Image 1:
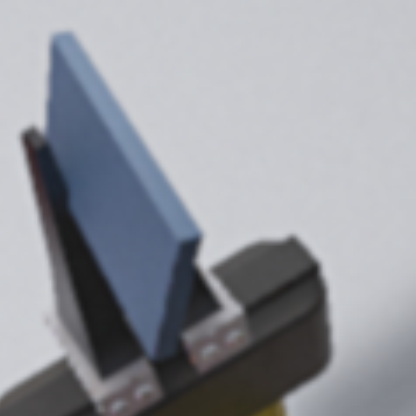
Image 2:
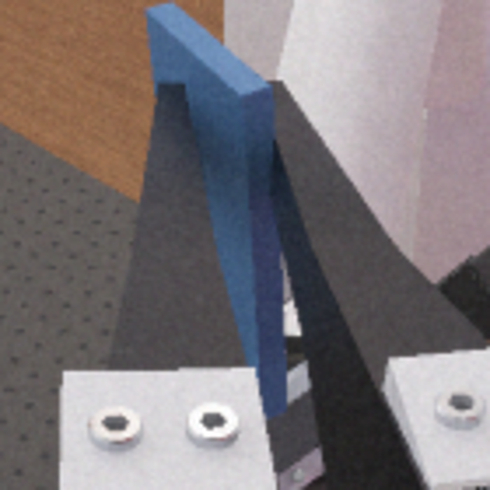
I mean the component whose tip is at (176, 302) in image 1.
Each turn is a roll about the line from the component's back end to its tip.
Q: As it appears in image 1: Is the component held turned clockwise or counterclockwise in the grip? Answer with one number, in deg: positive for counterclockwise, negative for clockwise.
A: -20
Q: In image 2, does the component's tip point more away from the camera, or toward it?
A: Away
